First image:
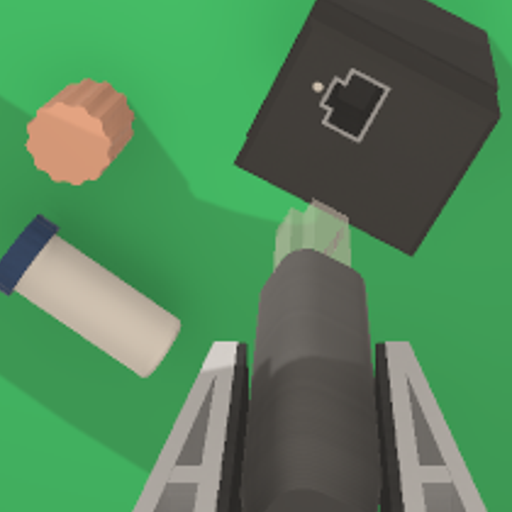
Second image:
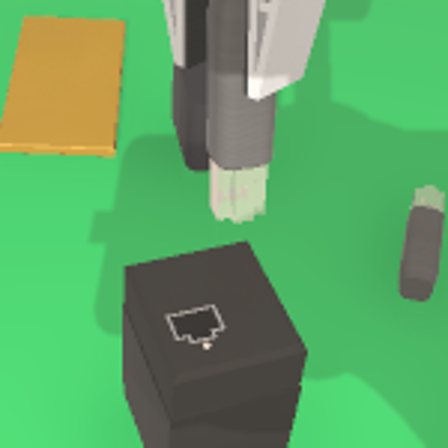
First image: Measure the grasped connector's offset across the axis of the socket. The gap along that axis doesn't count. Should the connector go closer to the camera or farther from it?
Closer

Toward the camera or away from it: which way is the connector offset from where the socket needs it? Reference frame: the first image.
Away

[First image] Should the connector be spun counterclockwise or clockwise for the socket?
Counterclockwise

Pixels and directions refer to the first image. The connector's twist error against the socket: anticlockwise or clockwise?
The twist error is clockwise.

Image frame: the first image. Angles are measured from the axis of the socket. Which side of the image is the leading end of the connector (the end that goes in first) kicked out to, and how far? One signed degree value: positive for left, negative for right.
8°

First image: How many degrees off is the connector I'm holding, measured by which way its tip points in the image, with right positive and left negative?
-8°

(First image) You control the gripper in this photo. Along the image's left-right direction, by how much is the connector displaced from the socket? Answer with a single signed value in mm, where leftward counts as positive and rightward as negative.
+1.8 mm

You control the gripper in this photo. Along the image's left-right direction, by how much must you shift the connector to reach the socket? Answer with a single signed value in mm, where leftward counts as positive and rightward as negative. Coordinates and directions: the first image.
-1.8 mm

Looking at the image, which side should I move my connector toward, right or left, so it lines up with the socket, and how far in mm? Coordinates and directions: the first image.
Right, 1.8 mm

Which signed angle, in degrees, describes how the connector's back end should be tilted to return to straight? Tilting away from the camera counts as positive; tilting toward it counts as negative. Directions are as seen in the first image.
-2°
